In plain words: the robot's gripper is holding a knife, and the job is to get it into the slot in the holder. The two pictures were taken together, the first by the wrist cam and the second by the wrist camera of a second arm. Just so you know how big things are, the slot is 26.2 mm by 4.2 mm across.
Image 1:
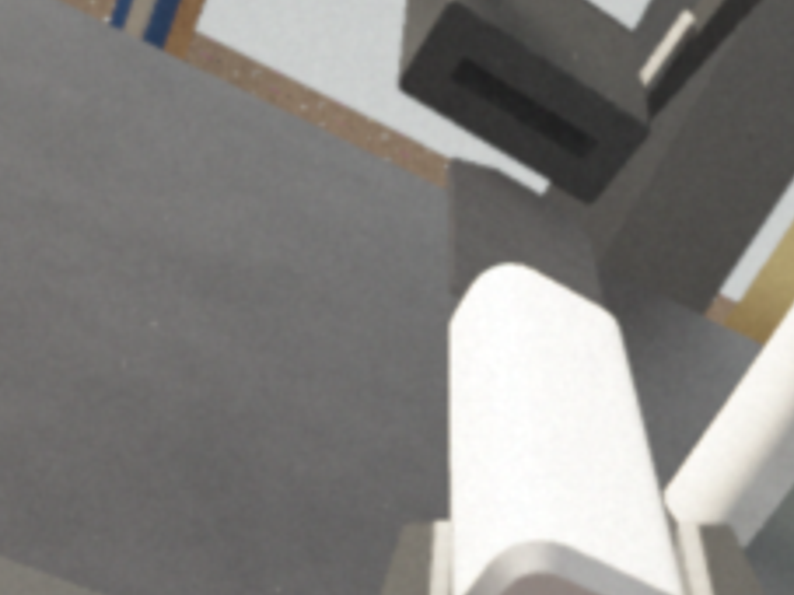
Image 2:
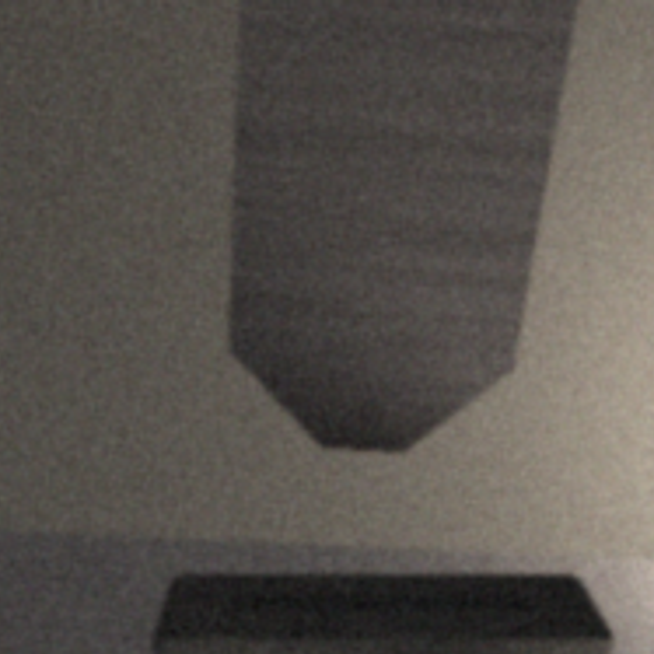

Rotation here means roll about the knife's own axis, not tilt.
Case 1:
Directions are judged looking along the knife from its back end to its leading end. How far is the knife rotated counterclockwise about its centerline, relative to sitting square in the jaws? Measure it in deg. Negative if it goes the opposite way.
-32
